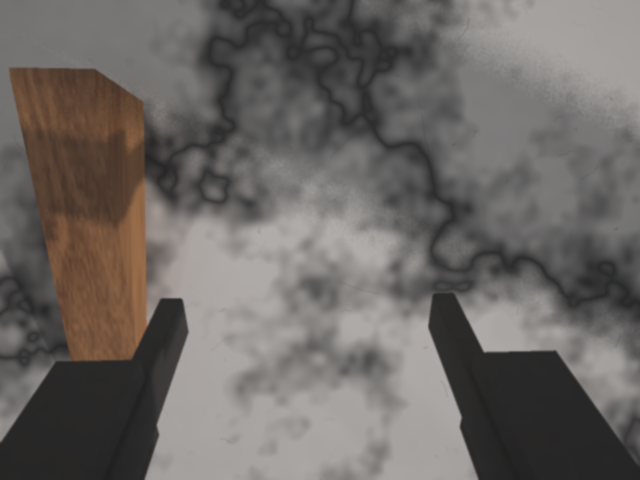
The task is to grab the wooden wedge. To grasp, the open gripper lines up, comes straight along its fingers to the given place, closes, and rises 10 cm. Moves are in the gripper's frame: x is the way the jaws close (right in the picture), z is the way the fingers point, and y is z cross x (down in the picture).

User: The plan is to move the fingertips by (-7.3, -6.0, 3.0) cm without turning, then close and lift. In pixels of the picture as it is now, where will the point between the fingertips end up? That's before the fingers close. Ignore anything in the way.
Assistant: (6, 47)

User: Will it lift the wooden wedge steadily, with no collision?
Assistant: No
